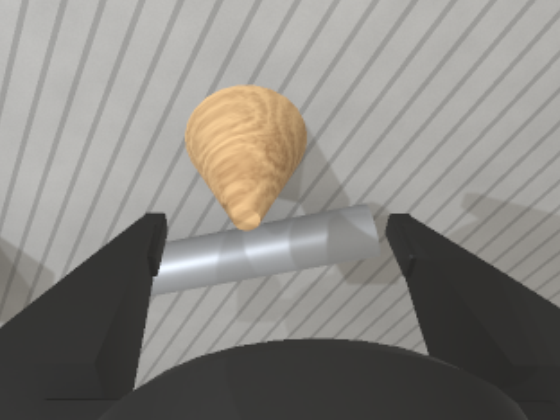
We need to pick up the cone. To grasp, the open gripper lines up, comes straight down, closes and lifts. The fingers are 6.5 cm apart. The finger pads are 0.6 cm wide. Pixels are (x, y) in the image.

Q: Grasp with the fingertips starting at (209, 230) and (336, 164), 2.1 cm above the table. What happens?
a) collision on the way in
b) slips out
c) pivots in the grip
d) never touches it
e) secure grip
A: b
